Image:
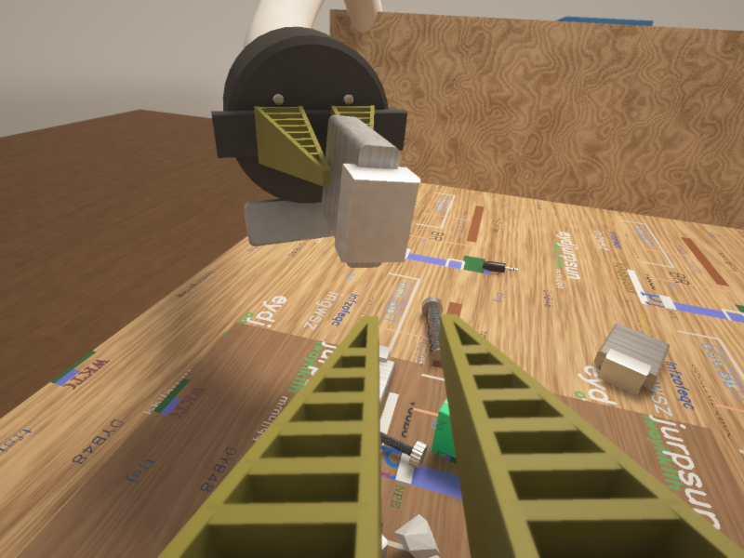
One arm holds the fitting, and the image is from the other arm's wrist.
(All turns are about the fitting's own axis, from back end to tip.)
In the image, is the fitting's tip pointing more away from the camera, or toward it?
Toward
